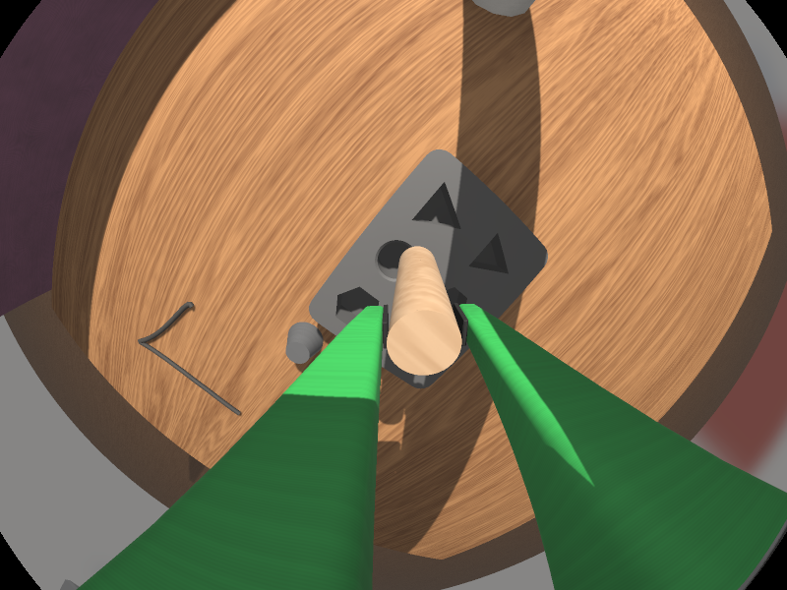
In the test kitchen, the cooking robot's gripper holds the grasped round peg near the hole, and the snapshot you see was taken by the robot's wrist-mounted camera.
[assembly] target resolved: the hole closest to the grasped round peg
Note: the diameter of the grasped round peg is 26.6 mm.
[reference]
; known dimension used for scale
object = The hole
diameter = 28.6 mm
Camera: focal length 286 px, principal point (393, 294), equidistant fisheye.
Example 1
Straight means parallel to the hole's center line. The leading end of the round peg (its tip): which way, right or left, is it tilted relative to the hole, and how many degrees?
Right, 3.6°
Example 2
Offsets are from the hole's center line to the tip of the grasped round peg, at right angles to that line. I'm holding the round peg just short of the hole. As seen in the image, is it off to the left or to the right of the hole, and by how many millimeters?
To the right, 15.0 mm
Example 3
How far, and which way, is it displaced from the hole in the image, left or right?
15.0 mm right
